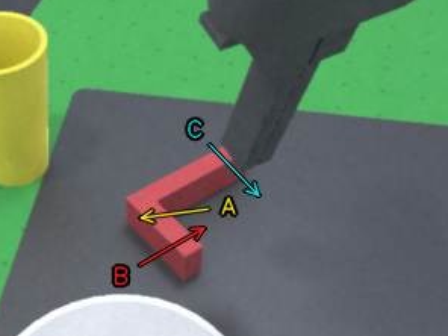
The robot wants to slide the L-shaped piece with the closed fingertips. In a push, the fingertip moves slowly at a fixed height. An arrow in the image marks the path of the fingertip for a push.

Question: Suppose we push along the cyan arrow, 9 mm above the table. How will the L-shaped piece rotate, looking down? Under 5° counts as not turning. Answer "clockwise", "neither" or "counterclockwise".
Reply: clockwise
